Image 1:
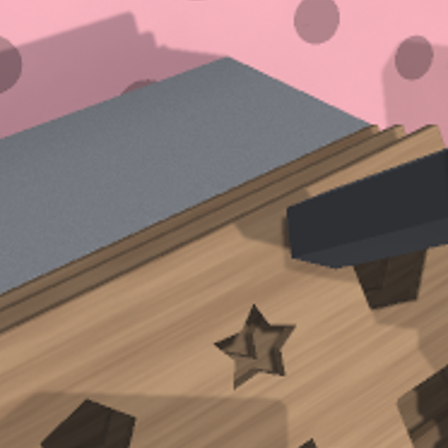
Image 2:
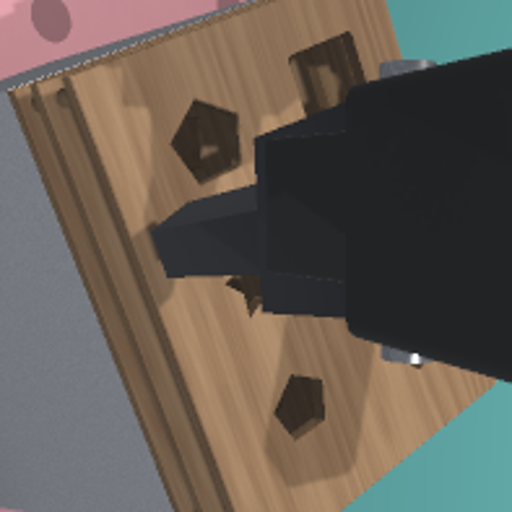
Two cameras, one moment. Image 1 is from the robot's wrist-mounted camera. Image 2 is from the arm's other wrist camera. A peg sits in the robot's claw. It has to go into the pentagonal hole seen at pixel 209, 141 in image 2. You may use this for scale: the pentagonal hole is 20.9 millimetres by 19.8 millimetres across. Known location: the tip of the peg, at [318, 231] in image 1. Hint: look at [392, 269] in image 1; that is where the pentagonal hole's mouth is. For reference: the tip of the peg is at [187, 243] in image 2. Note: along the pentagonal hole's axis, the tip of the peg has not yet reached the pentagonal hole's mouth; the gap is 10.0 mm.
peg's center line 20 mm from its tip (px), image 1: [364, 217]
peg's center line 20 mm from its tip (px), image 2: [217, 239]
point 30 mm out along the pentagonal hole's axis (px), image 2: [284, 135]
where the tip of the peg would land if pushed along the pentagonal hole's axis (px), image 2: [165, 241]
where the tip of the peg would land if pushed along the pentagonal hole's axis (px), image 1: [300, 226]

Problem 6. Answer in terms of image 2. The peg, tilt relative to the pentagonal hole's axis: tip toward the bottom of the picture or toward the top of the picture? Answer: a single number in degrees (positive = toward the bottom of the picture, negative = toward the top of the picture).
5

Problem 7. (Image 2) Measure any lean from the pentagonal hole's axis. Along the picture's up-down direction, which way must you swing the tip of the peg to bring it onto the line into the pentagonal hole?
Upward

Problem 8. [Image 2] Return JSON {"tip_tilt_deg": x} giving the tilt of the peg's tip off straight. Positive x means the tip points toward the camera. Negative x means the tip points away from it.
{"tip_tilt_deg": -13}

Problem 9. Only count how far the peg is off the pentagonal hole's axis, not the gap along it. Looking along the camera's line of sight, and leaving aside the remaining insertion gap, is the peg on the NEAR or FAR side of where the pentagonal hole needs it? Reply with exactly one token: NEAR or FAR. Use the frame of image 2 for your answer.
NEAR

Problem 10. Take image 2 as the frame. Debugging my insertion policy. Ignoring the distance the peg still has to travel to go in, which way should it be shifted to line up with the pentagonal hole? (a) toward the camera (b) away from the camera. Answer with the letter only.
b

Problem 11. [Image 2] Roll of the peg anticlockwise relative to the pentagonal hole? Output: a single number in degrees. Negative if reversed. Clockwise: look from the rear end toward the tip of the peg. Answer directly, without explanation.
-23

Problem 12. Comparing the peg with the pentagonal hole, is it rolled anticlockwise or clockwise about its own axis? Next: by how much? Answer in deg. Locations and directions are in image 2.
23 degrees clockwise

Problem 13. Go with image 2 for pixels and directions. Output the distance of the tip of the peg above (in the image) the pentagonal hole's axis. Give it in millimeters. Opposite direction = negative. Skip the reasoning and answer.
-23.8

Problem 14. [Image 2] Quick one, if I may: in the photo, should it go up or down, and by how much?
Up, 23.8 mm
